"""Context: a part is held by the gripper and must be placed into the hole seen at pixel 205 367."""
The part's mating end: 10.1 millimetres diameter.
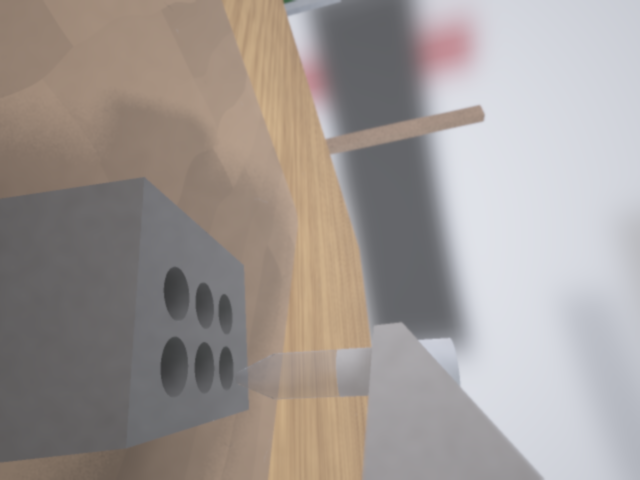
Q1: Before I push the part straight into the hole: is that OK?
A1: No. Swing the part's back end 3° up in the image and 4° away from the camera, pivoting on its leading end. Shift the part 3 mm up in the image and 7 mm away from the camera. Then guide it straight in.
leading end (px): [237, 377]
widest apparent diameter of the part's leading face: 11 px
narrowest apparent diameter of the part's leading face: 4 px
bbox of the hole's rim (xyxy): [194, 342, 214, 393]
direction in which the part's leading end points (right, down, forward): [-0.99, 0.10, 0.13]
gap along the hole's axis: 11 mm
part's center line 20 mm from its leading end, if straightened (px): [321, 367]
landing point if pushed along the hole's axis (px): [193, 383]
